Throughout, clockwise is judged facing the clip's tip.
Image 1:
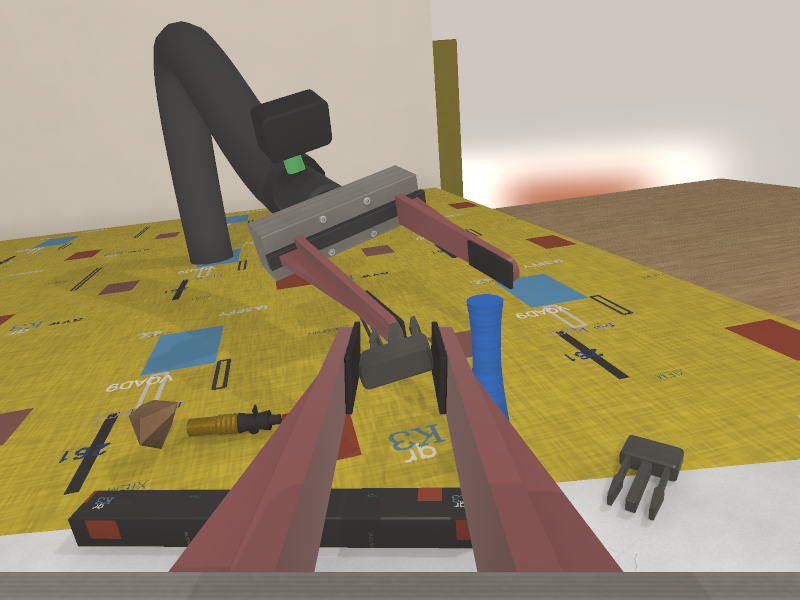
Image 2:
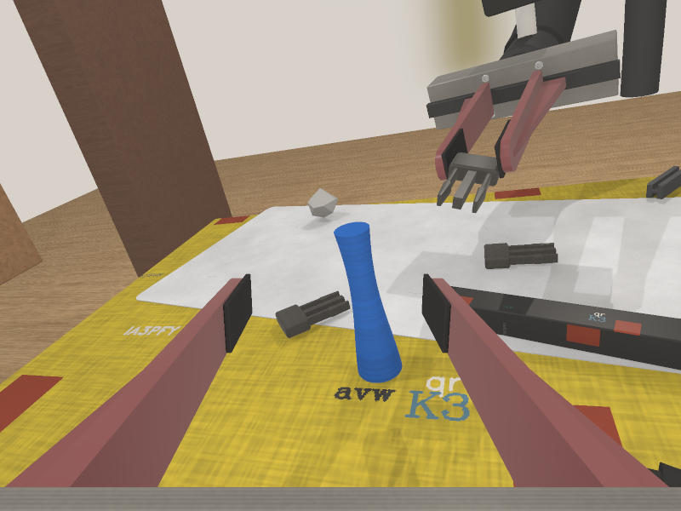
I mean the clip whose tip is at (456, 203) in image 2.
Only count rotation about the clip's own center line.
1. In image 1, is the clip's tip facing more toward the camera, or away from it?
away
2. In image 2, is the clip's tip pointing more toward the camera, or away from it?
toward
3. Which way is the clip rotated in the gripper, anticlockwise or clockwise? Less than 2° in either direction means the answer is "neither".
clockwise
